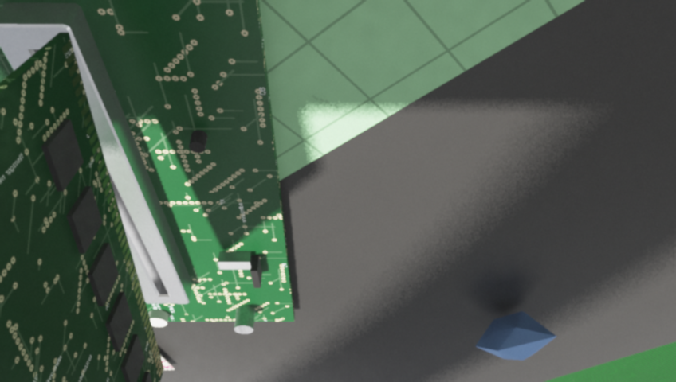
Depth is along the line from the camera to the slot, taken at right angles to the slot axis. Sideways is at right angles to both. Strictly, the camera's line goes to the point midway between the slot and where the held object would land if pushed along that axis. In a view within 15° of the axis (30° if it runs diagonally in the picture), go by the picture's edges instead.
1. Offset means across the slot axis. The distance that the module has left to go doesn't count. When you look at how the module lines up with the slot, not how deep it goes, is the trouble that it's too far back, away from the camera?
No
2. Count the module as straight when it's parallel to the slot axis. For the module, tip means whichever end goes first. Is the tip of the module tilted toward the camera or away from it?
away
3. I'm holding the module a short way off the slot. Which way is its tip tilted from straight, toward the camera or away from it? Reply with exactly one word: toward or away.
away
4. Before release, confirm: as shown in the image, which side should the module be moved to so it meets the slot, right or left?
Left
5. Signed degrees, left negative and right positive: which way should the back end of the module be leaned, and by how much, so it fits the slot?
+7°
